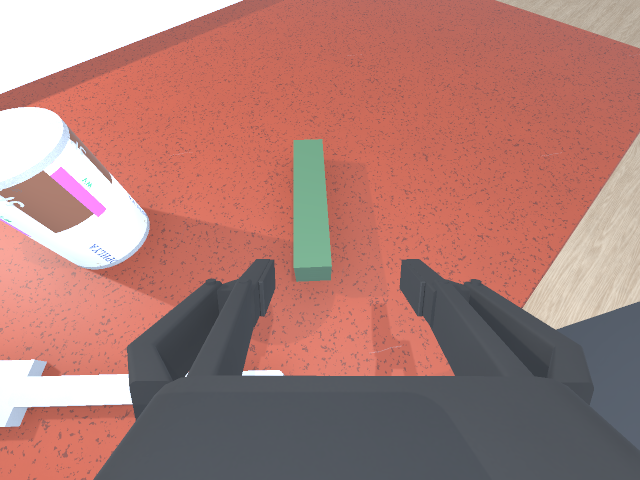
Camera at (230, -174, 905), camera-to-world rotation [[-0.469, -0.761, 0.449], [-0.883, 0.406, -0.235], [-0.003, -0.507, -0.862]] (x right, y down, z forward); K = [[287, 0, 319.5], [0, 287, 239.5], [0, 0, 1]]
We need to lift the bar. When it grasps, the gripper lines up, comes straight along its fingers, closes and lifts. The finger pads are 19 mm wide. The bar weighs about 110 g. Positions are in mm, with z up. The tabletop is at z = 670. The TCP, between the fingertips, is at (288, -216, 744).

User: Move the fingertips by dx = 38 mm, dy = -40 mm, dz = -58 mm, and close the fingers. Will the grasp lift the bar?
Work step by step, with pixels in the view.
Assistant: Open fingertips: (309, 245) and (396, 245)
Their height above the table: 16 mm
Way in: a finger hits the bar at (294, 265).
Answer: No.
